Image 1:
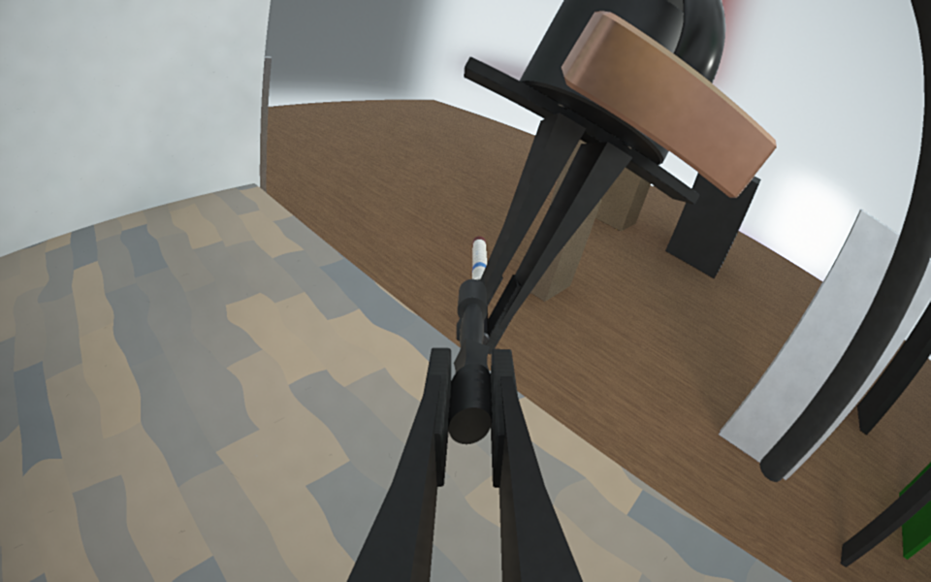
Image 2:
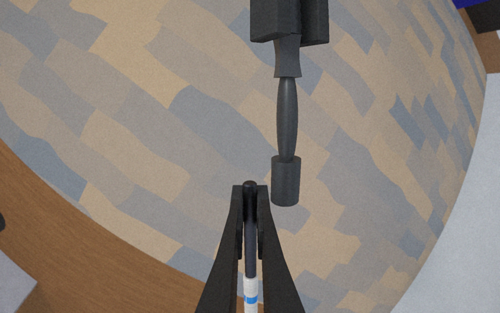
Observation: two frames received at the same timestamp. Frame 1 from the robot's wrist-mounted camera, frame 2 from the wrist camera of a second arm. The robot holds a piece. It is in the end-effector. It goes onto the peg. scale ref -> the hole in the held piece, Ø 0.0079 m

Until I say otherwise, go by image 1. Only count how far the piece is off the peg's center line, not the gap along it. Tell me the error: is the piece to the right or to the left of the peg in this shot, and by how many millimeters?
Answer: To the left, 3.9 millimeters
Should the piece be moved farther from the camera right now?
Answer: Yes
